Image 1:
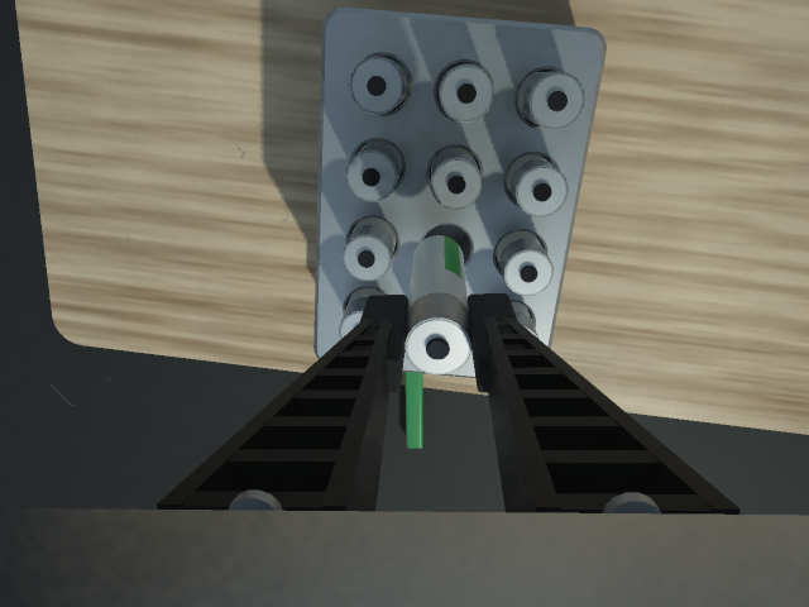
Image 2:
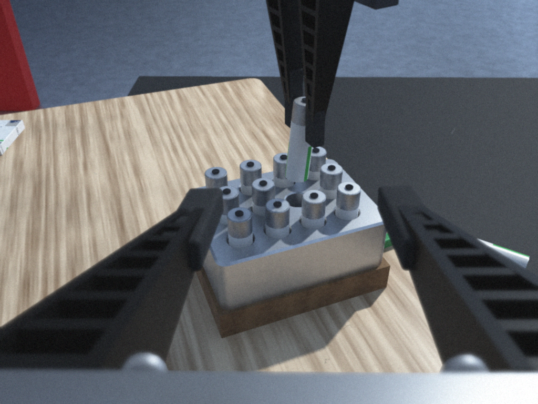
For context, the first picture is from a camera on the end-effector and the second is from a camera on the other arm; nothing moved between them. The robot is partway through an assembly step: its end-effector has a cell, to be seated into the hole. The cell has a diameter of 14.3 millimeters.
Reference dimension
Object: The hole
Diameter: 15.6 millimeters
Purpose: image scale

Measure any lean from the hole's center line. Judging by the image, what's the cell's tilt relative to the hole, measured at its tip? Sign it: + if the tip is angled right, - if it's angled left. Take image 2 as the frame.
-4.8°
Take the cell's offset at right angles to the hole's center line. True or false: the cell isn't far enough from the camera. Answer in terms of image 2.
True
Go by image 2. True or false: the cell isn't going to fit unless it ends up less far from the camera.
False
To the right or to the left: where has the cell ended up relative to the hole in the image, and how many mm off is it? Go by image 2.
To the left, 1.0 mm
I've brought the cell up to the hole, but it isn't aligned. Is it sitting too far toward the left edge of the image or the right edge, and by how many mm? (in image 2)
The left edge, 1.0 mm
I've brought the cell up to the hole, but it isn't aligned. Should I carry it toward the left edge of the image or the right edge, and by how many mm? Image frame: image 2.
The right edge, 1.0 mm
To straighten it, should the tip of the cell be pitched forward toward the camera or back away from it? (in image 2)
The tip should be pitched back away from the camera.
